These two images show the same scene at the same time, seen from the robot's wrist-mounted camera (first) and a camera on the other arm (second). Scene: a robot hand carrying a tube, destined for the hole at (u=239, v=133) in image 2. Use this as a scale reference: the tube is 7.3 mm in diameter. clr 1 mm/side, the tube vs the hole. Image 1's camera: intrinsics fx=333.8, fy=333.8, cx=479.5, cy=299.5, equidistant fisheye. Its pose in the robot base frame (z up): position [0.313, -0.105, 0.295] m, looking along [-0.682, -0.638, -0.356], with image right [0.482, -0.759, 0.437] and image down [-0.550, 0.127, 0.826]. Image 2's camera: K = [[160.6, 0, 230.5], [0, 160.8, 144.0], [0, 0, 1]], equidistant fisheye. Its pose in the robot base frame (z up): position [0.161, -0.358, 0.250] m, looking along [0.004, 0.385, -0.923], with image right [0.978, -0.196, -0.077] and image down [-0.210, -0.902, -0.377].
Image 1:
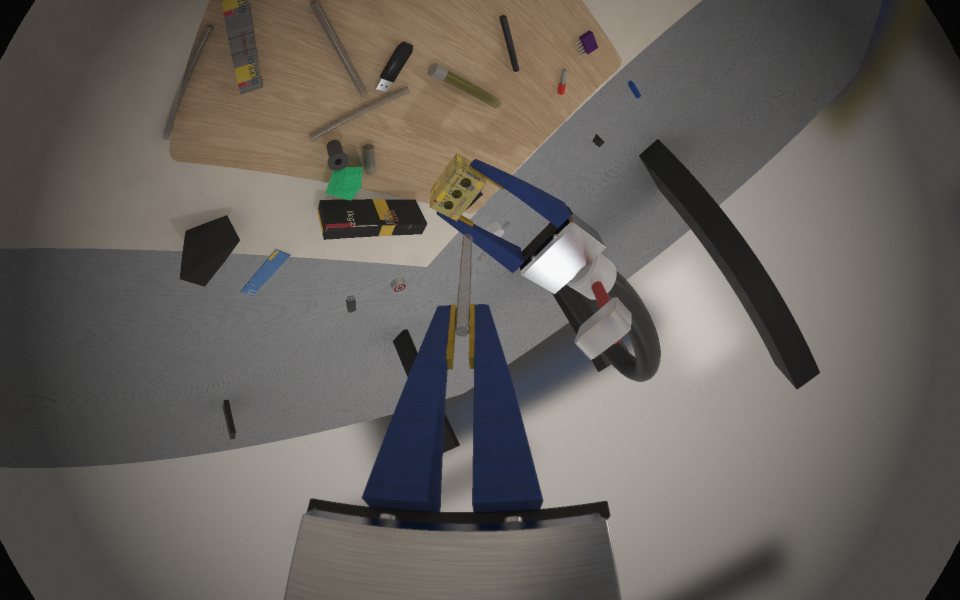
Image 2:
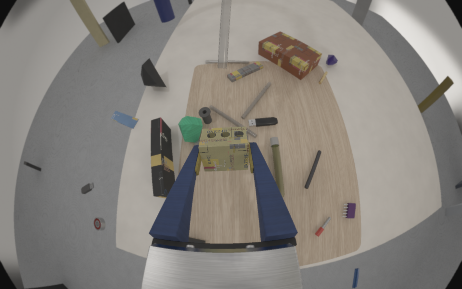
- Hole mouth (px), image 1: (465, 182)
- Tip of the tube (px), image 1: (467, 238)
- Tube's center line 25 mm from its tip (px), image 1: (466, 253)
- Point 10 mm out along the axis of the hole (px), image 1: (466, 188)
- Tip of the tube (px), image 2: (222, 68)
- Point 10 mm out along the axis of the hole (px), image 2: (238, 125)
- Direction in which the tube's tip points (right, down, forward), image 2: [-0.06, 0.87, 0.49]
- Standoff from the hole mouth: 67 mm
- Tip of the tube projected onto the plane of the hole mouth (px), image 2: (227, 136)
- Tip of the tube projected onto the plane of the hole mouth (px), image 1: (462, 193)
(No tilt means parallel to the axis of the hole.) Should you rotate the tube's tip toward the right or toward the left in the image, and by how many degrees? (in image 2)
Toward the right, 7°
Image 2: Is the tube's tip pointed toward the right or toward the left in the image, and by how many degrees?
Toward the left, 7°
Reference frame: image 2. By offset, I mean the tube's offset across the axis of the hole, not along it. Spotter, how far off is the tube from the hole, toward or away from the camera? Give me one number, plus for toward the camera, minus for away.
+3 mm
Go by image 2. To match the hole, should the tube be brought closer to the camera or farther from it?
Farther
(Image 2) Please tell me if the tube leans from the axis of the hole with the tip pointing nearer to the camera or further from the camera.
Nearer
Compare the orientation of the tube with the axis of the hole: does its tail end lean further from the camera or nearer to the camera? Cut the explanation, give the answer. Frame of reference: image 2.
Further
